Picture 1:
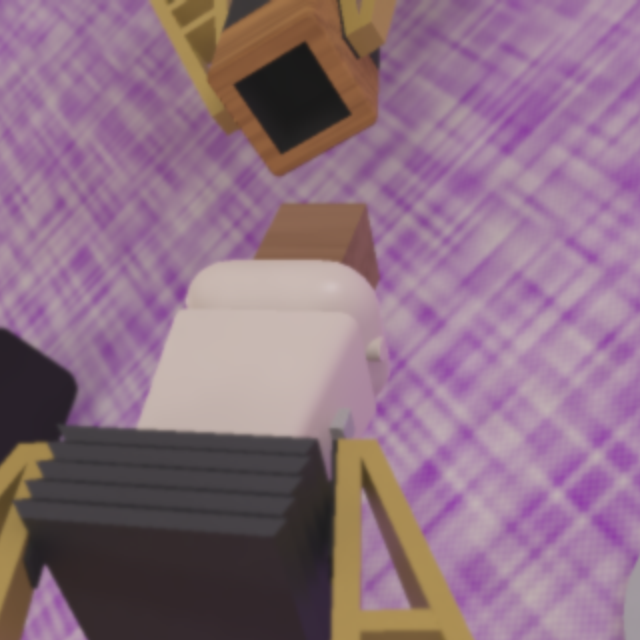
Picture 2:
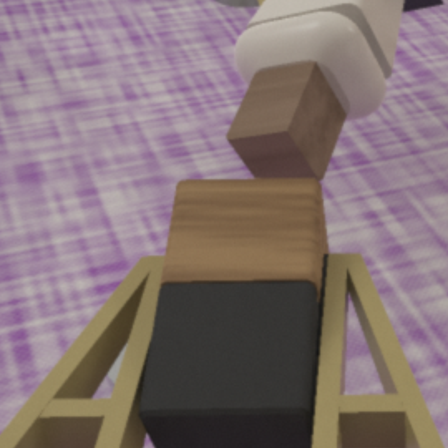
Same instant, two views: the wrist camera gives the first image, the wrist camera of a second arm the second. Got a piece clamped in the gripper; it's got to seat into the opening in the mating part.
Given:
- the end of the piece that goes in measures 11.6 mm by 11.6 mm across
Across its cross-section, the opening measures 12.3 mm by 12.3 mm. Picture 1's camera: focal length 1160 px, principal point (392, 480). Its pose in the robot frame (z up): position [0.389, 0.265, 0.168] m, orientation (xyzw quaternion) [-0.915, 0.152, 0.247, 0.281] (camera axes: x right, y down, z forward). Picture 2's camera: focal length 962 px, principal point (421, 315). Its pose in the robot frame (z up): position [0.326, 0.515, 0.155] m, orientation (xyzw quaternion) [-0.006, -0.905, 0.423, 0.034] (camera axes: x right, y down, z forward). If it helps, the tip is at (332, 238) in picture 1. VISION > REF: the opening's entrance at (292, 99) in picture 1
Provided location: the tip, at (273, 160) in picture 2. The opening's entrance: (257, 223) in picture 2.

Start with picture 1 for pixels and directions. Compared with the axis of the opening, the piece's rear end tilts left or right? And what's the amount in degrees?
11.1° left
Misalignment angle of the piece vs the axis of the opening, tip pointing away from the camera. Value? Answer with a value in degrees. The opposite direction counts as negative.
-8.2
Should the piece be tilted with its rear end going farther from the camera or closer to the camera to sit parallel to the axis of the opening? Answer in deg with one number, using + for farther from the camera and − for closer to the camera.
-8.2
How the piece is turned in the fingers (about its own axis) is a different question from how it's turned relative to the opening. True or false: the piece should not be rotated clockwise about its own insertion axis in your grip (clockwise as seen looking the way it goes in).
False
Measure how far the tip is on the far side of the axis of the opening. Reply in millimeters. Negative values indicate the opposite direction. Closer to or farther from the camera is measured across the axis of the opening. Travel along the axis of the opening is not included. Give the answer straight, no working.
8.4
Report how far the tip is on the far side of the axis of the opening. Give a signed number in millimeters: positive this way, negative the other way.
8.4
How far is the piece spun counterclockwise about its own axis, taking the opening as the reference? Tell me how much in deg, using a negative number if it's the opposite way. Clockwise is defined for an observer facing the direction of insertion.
-22.6
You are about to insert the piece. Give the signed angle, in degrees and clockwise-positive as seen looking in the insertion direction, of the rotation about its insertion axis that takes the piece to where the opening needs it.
-22.6°
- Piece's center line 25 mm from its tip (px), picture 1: (279, 359)
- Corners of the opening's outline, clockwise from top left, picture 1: (232, 84), (305, 40), (352, 114), (281, 155)
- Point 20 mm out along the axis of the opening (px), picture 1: (281, 162)
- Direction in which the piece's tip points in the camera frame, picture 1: [0.22, -0.71, 0.66]
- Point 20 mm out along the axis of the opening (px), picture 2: (267, 118)
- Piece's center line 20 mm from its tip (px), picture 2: (309, 74)
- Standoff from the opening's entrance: 22.7 mm
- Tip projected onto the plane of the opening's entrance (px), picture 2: (263, 275)
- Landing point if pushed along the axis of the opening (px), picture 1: (339, 162)
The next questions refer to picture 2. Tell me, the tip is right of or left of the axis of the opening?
Right
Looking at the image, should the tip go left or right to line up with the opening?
Left
